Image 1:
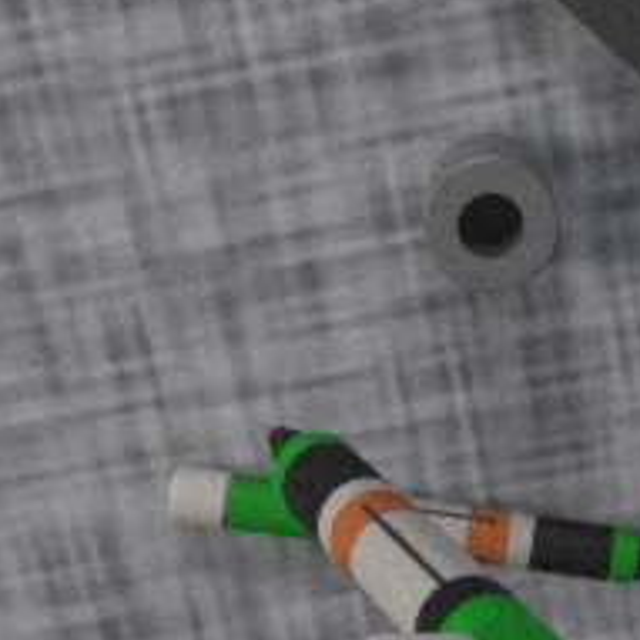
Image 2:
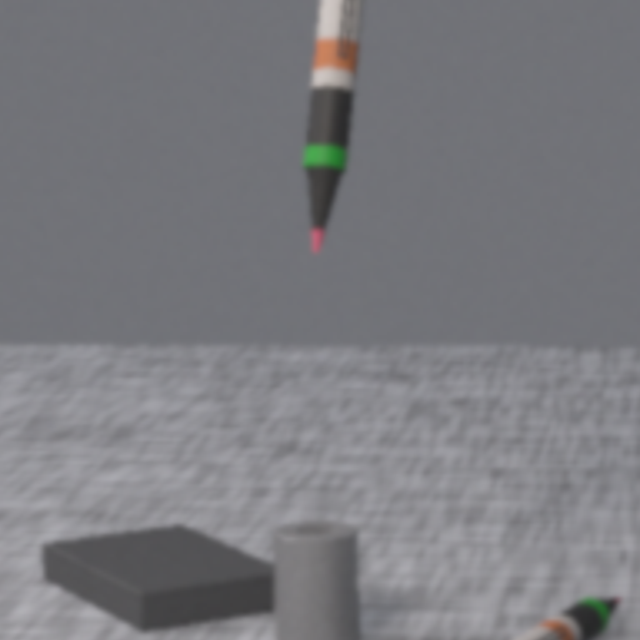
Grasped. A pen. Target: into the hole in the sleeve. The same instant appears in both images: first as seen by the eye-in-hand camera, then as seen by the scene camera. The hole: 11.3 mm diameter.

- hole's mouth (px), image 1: (490, 226)
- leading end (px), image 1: (269, 428)
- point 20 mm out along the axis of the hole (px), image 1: (491, 249)
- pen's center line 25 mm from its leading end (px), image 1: (323, 482)
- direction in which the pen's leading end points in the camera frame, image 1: [-0.35, -0.32, 0.88]
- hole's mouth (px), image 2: (315, 529)
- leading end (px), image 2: (316, 252)
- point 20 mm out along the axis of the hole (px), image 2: (314, 457)
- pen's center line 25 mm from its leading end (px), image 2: (326, 155)
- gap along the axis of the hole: 7.90 cm
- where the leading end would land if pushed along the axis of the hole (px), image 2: (321, 558)
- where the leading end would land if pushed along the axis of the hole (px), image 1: (314, 299)

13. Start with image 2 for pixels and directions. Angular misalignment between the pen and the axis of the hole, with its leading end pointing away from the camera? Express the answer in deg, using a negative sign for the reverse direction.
-19

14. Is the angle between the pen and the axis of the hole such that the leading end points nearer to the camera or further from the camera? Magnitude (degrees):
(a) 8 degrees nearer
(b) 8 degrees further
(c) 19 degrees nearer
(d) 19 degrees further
c

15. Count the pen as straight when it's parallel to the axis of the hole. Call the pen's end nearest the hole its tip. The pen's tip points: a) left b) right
a

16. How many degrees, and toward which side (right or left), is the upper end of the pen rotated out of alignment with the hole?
7° to the right

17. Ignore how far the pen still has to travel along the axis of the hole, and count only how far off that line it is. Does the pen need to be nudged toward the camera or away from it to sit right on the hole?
Away from it

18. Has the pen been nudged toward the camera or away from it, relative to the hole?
Toward it

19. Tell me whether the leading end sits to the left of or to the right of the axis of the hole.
right
